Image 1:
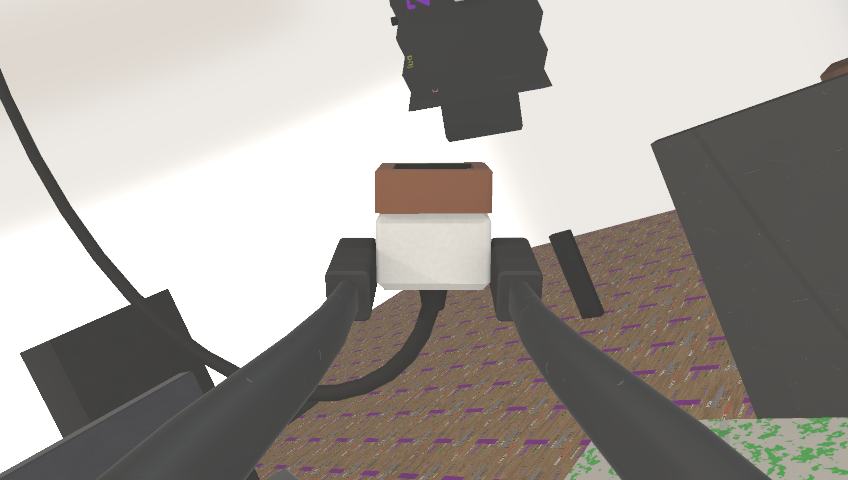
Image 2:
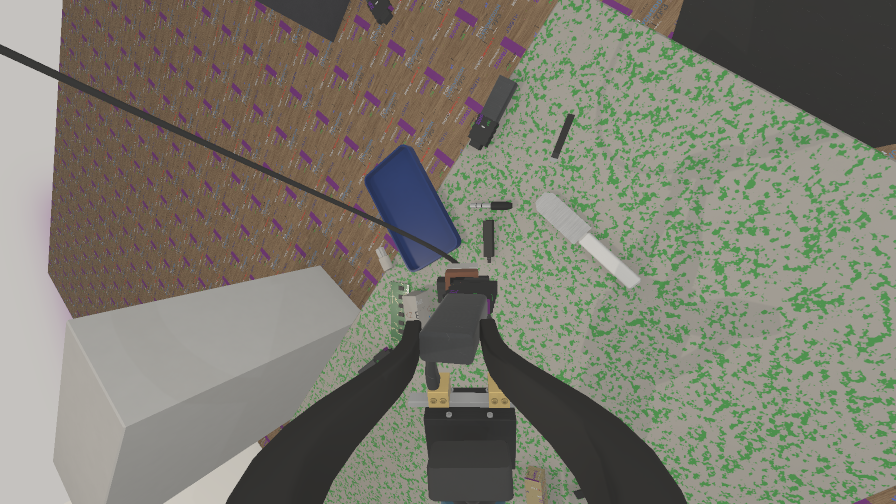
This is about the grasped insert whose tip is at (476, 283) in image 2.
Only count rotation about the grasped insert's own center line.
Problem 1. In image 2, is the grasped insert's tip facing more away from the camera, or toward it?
Away
